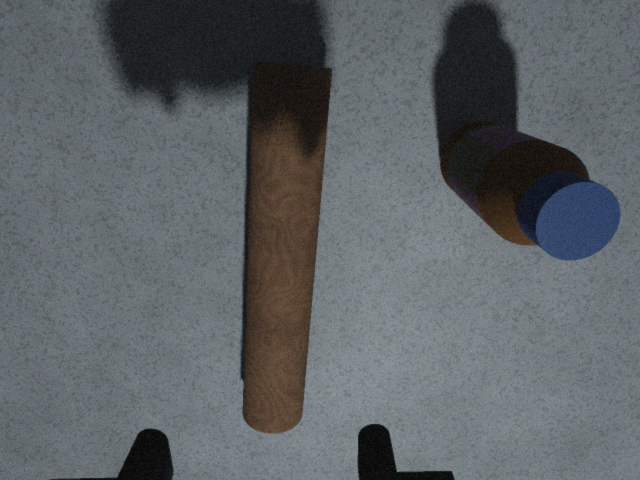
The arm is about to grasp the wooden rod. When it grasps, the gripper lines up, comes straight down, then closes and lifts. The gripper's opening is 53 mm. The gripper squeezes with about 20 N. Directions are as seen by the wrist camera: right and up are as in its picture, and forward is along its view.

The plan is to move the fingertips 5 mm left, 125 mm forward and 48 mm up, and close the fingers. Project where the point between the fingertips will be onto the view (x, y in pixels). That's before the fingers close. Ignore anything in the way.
[281, 261]

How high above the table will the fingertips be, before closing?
16 mm

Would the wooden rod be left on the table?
No

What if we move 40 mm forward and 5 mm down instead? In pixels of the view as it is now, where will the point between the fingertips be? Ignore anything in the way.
[277, 416]

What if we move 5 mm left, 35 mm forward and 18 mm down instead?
[263, 456]

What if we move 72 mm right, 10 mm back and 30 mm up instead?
[531, 354]

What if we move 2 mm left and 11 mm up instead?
[257, 411]
